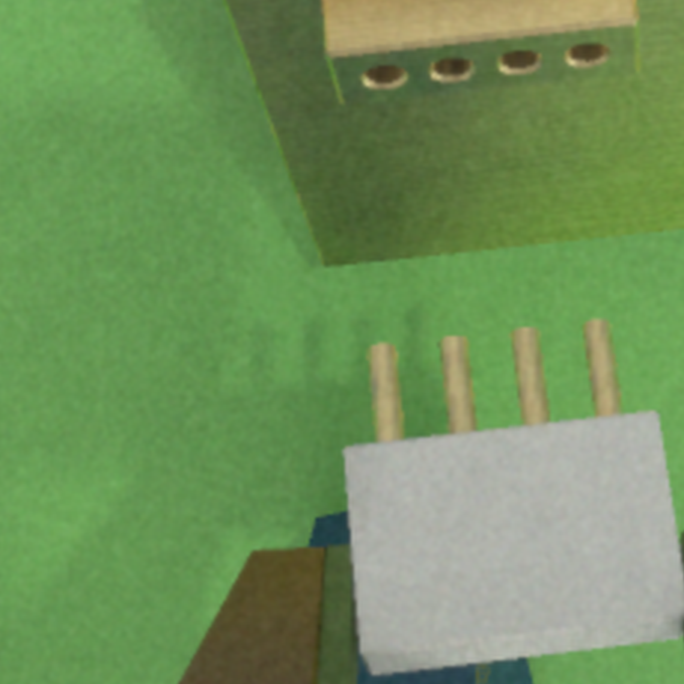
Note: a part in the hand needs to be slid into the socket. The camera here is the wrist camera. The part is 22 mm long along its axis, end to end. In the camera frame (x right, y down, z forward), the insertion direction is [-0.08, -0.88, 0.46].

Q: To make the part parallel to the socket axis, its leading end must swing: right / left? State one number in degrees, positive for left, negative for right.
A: -2
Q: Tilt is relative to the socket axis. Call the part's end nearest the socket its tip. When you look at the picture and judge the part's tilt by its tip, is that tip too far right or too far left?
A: The tip is too far left.
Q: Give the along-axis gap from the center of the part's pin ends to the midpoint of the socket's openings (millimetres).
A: 21 mm
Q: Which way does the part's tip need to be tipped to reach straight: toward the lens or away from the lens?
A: Away from the lens, by 2°.
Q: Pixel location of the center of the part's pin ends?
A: [488, 336]
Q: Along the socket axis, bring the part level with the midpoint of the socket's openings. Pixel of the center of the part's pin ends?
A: [467, 82]
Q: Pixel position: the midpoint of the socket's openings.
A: [486, 66]
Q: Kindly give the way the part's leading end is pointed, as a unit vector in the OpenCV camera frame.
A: [-0.12, -0.90, 0.43]
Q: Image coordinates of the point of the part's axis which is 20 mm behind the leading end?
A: [522, 616]
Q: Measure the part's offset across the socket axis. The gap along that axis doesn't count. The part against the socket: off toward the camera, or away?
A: away
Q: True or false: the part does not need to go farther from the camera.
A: True
